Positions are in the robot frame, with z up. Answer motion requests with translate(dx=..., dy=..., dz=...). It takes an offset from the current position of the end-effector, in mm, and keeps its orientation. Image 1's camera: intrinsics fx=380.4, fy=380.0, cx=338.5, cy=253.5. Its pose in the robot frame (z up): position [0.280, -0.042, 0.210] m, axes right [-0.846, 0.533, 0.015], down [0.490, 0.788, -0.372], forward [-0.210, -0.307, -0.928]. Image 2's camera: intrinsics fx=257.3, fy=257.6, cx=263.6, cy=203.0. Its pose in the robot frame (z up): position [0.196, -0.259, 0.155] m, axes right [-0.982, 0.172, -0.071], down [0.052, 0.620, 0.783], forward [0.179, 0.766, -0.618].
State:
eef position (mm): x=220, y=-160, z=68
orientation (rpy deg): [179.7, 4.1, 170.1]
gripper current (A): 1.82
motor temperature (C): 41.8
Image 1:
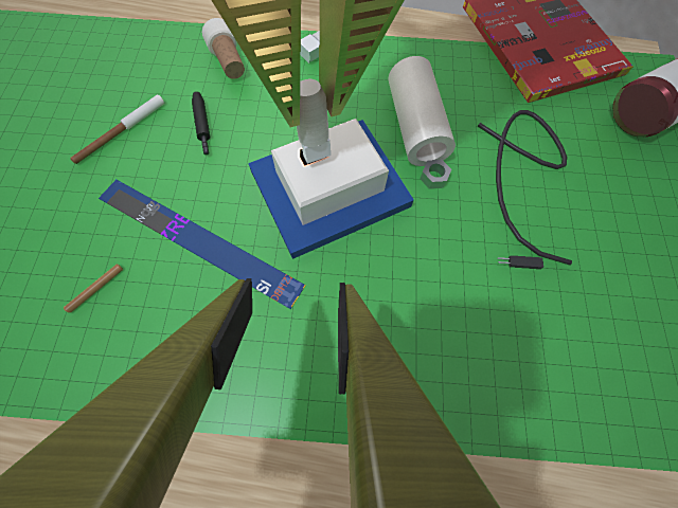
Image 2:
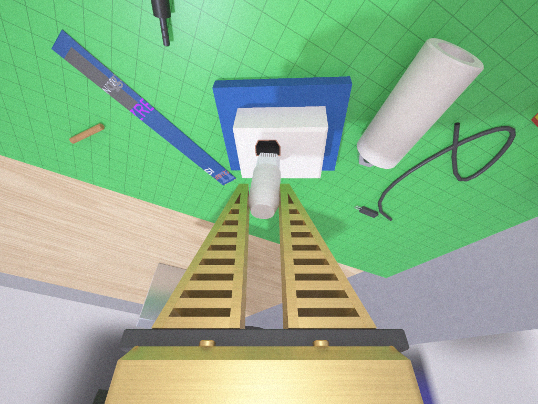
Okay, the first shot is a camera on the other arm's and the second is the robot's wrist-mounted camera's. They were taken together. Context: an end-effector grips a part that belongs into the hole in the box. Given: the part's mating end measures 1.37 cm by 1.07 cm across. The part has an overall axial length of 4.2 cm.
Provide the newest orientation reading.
[179.7, 4.1, 170.1]
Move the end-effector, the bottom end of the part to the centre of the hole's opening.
translate(dx=0, dy=-5, dz=-6)
